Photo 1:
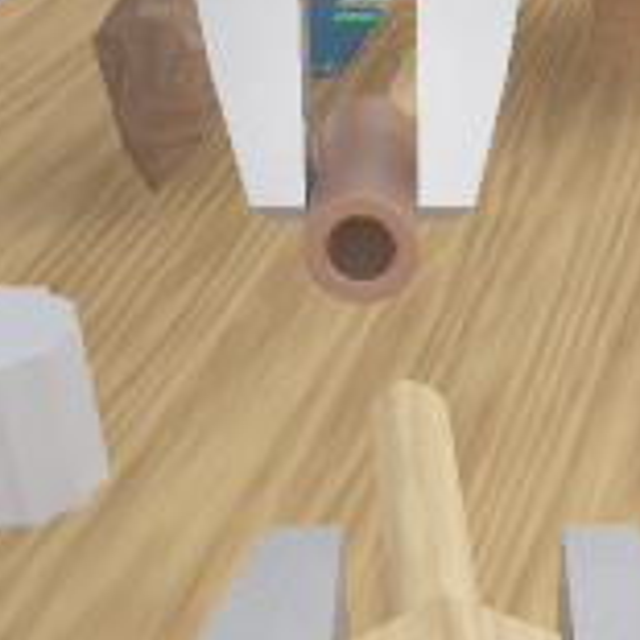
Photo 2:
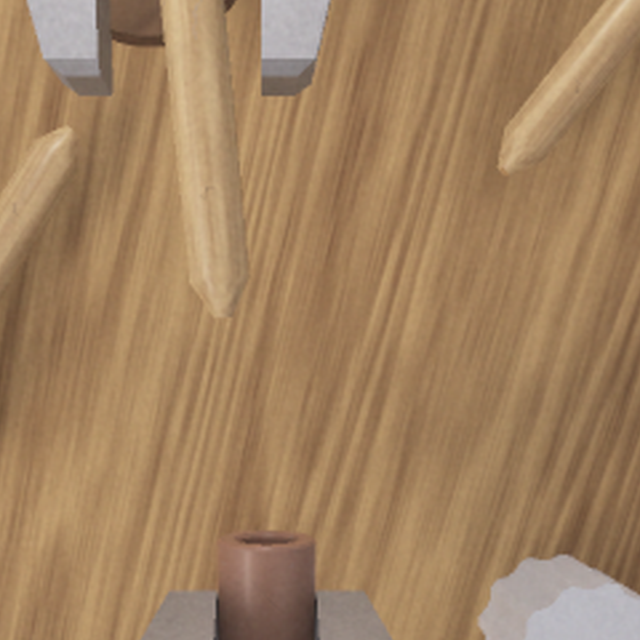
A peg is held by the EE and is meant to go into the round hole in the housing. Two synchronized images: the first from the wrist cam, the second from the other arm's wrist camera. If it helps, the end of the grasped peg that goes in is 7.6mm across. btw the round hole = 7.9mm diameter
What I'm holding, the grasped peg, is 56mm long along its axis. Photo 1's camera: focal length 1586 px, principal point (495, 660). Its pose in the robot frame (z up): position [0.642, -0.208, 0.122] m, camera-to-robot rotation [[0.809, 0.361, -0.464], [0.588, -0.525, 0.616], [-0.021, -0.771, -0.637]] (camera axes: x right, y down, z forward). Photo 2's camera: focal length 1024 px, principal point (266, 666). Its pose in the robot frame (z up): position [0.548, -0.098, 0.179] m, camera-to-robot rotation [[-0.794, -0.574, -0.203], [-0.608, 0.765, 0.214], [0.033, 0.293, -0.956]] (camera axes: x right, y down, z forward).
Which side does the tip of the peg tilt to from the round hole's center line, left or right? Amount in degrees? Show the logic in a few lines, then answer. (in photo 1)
Tip at (404, 388)
30 mm back along its center line: (431, 584)
If it were straight, that would be at (398, 561)
The difference has a component of 35.5 px right
At about 11.58 px/mm, that's 35.5 / 11.58 = 3.1 mm
Its rear end leans asin(3.1 / 30) = 6° that way, so its tip points left
So: 6 degrees left

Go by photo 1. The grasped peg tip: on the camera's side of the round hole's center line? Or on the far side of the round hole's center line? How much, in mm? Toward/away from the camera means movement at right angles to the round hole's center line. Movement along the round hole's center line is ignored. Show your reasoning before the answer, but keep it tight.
Photo 1: tip at (404, 388), round hole at (361, 251)
Photo 2: tip at (223, 318), round hole at (266, 538)
Let g be the gap along the axis, d the offset away from photo 1's camera, and s the offset to the right in photo 1
s ≈ 5.6 mm
In photo 1 it looks 12.8 mm out along the axis: 0.42 g + 0.91 d - 0.03 s = 12.8
In photo 2 it looks 27.7 mm out along the axis: 0.98 g + 0.18 d + 0.02 s = 27.7
Solving: g = 27.9 mm, d = 1.4 mm
So: 1.4 mm to the far side

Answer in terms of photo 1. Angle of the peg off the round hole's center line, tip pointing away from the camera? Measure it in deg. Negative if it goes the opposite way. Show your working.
If it were straight, the peg would be seen about 29° from end-on
It's seen about 34° from end-on
Its rear end leans 34 - 29 = 5° away from the camera, so its tip points towards the camera
So: -5
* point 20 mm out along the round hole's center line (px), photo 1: (353, 333)
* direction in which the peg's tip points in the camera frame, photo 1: [-0.12, -0.69, 0.72]
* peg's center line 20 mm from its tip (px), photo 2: (206, 147)
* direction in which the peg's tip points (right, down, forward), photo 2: [0.09, 0.97, 0.22]
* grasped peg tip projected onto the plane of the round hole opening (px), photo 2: (226, 535)
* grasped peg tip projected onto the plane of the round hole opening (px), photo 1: (409, 268)
